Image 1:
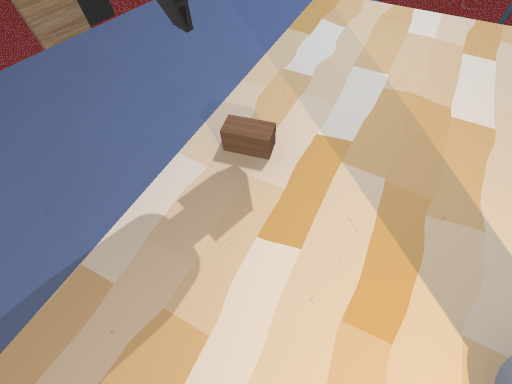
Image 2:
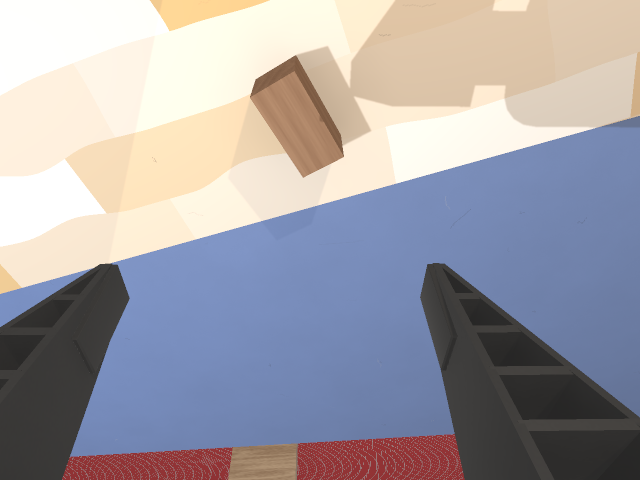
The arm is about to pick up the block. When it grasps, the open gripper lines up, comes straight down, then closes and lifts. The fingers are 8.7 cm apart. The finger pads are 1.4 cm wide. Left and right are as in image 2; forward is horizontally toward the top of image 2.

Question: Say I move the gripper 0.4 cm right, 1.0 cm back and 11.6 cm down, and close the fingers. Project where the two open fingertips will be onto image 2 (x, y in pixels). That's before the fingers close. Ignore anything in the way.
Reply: (213, 141) and (381, 142)

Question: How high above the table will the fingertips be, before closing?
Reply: 1.5 cm

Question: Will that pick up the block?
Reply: Yes

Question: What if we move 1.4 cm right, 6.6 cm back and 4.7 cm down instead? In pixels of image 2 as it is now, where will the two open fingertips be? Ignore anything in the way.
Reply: (227, 314) and (411, 313)

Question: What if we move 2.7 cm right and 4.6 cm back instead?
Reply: (237, 374) and (480, 372)

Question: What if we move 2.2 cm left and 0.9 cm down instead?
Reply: (62, 261) and (346, 261)

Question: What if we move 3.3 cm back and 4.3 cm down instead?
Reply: (181, 269) and (390, 269)
